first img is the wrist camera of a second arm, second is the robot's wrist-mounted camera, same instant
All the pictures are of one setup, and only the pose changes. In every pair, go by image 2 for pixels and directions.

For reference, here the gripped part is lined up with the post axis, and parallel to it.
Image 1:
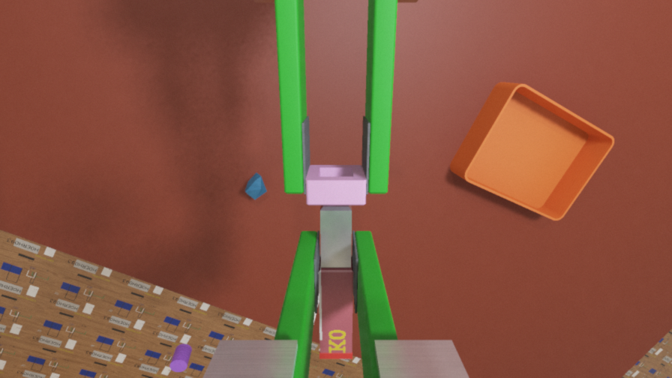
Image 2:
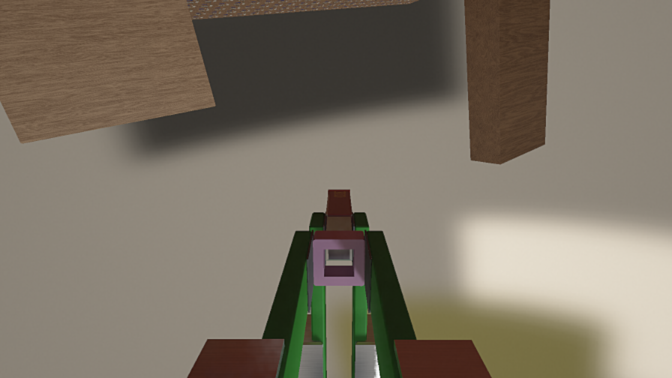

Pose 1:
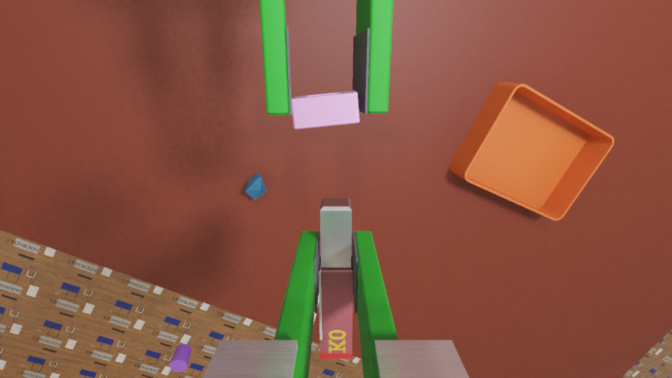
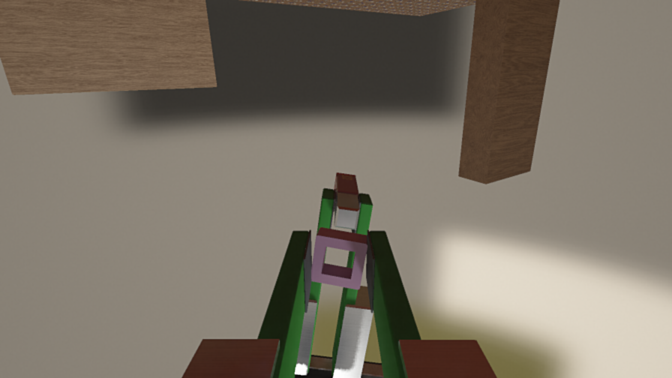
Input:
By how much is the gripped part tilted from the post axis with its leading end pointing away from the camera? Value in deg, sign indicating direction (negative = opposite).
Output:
1
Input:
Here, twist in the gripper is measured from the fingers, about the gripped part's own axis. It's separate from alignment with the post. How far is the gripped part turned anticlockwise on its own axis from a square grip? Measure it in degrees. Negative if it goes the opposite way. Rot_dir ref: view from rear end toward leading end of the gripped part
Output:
-8
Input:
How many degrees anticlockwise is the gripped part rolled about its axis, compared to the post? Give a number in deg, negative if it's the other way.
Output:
0
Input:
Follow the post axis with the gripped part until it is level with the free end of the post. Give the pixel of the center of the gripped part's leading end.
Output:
[340, 225]
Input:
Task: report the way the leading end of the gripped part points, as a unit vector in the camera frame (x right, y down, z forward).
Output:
[0.11, -0.26, 0.96]
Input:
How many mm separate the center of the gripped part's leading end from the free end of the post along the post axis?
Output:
30.3 mm

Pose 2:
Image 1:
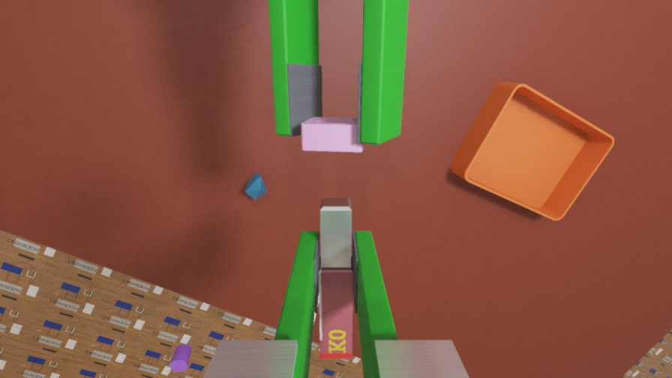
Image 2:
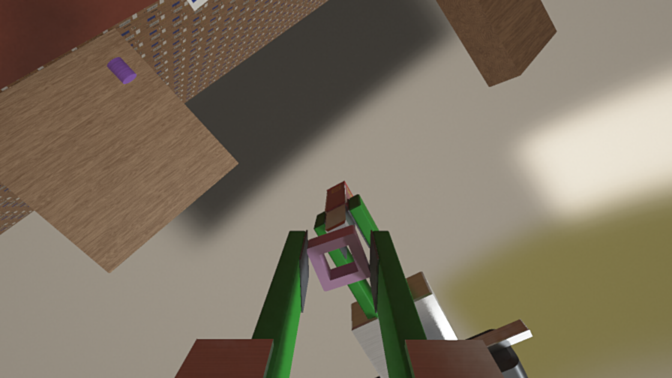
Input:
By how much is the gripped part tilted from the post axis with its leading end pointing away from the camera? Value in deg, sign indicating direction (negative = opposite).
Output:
0
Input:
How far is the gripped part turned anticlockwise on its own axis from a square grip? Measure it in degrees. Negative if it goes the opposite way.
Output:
20
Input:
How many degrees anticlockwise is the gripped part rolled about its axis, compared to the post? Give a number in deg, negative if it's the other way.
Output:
-8
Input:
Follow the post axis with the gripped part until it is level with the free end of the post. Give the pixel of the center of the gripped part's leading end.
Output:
[339, 232]
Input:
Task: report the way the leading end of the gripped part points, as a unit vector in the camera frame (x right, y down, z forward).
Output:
[0.01, -0.28, 0.96]
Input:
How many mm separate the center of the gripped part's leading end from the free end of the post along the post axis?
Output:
21.1 mm
